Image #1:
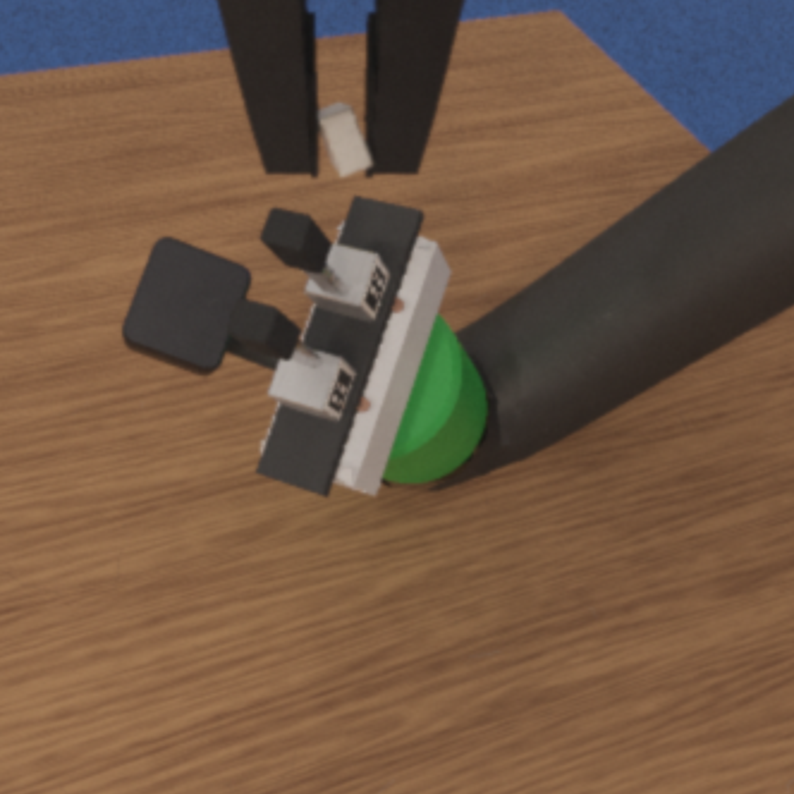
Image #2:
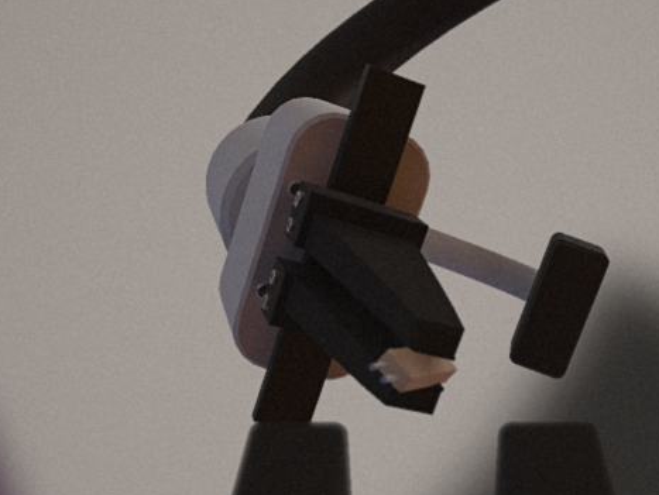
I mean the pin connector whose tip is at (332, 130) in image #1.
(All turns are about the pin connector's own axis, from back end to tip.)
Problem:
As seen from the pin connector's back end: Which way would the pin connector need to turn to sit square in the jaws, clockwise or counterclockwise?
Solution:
Clockwise

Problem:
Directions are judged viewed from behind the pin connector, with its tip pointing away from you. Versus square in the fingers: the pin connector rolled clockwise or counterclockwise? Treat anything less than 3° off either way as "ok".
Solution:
Counterclockwise

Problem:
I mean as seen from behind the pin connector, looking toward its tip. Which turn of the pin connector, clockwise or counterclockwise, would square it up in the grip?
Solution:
Clockwise

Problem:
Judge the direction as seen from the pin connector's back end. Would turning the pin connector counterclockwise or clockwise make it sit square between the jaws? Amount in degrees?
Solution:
Clockwise, 21°
